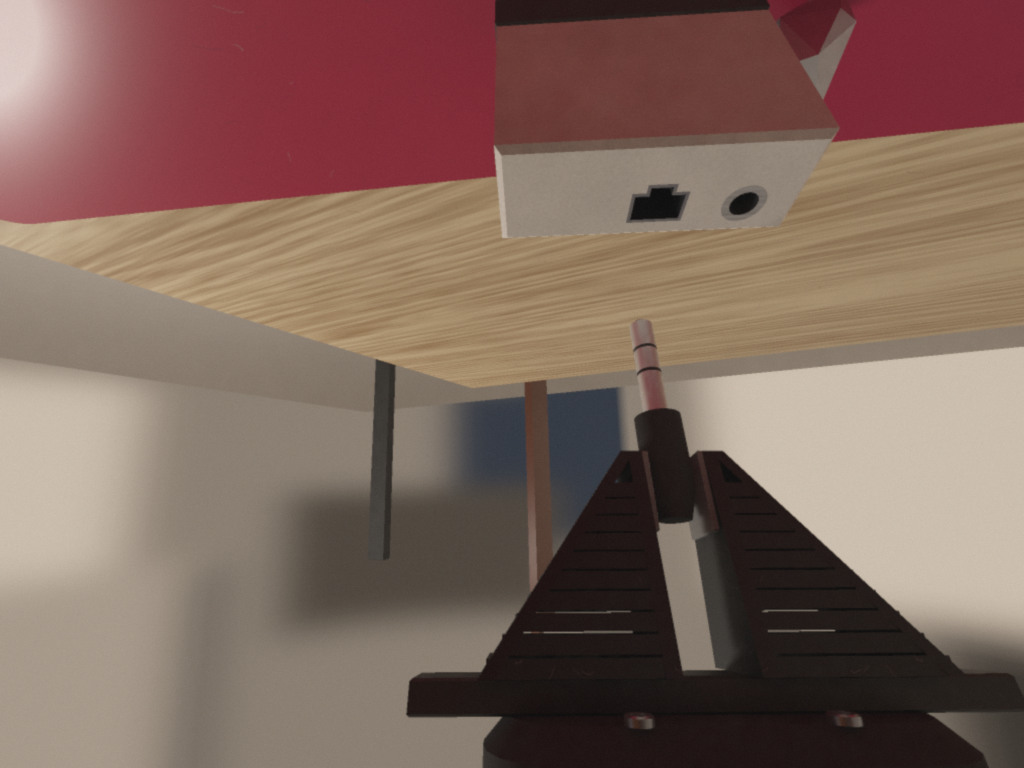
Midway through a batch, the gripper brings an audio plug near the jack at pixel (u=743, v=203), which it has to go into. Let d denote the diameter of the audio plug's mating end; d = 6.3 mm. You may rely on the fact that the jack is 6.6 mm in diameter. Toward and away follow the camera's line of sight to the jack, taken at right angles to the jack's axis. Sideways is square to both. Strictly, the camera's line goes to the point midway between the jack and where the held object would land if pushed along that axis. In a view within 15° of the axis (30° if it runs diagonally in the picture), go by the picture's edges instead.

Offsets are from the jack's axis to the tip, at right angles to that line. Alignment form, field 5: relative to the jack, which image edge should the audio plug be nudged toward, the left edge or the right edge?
Right edge
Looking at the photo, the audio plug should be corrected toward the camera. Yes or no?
Yes
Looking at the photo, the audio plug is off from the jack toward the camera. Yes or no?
No
